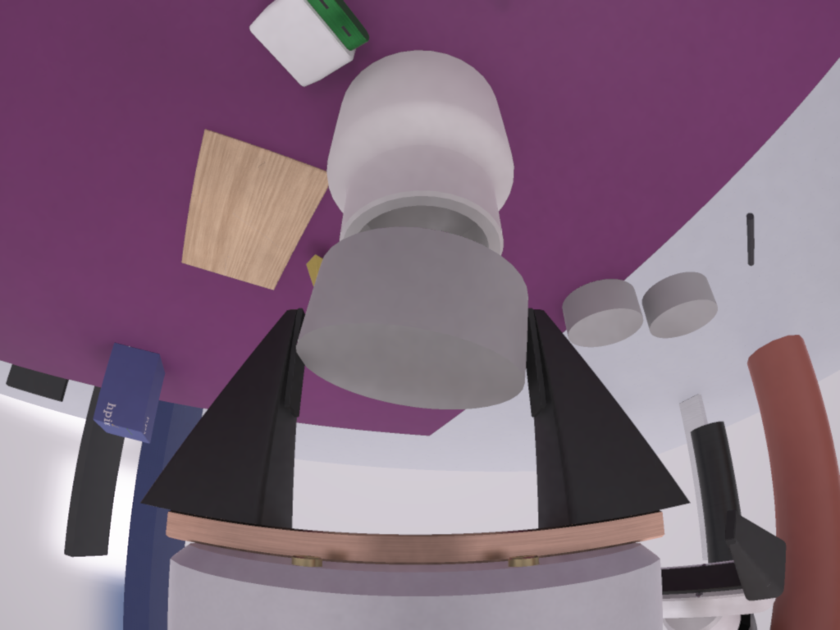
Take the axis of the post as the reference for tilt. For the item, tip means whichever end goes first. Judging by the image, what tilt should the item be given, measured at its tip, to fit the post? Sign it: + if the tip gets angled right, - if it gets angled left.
-9°
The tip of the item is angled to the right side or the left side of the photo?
It is angled to the right side.
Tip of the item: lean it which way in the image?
Left
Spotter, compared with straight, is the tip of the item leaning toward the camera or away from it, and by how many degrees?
Toward the camera, 3°
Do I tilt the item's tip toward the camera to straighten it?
No.
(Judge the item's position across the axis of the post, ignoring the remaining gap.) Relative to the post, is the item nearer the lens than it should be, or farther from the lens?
Nearer
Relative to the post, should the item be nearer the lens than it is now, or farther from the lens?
Farther
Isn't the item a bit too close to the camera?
Yes
